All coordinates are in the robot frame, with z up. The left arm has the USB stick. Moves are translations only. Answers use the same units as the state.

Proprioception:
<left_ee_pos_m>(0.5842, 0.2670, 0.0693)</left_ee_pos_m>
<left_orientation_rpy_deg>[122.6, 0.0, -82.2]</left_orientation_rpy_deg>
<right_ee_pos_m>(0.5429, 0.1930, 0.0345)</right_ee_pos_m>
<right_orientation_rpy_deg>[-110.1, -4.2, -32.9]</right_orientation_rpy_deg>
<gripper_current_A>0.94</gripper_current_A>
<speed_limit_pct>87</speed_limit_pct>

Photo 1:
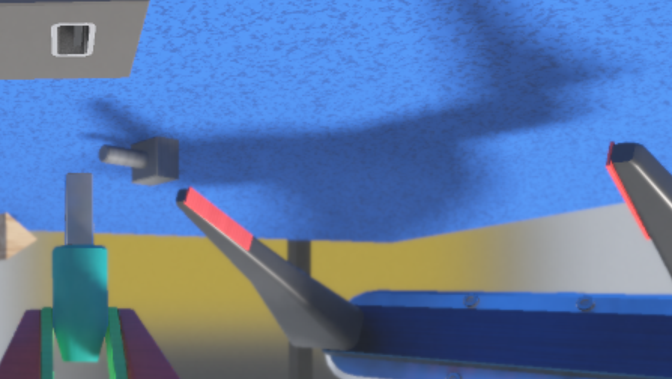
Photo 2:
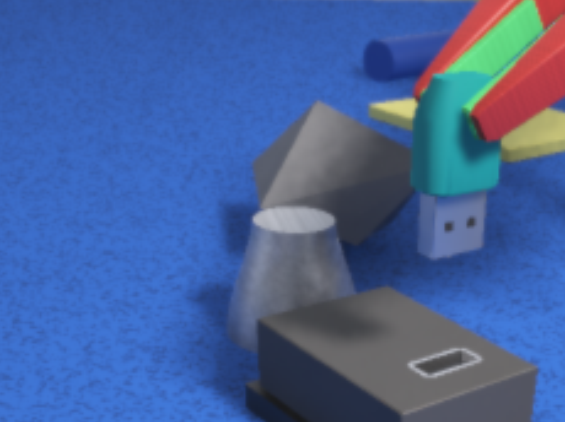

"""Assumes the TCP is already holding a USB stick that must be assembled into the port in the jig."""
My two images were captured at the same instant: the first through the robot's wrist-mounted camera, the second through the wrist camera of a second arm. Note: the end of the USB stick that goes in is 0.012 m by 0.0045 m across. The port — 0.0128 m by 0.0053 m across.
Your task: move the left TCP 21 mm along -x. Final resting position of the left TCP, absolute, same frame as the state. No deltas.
(0.5632, 0.2670, 0.0693)
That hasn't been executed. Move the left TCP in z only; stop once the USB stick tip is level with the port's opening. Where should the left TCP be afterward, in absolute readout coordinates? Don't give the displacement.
(0.5842, 0.2670, 0.0458)
